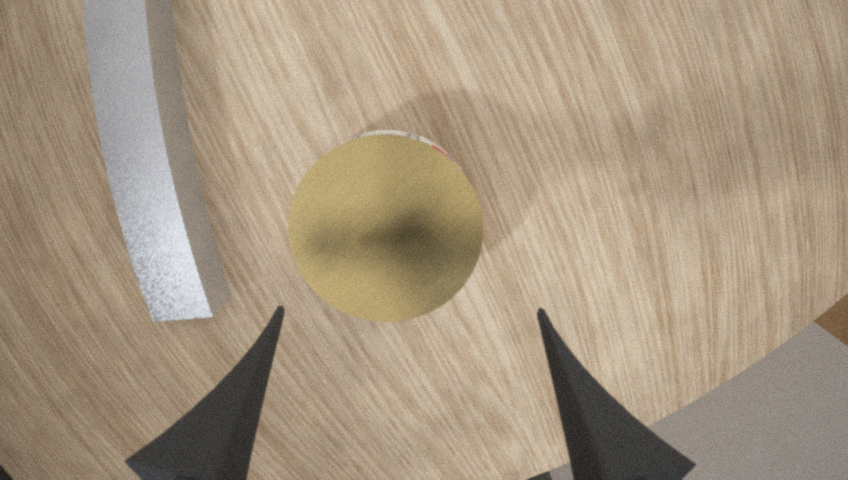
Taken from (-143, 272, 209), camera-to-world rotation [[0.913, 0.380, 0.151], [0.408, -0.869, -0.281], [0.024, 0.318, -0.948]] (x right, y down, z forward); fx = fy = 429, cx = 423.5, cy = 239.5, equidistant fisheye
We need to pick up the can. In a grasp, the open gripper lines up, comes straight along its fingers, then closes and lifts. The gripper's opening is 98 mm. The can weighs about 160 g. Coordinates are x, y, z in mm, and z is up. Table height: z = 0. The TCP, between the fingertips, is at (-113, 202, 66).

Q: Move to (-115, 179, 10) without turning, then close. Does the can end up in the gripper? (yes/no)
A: no
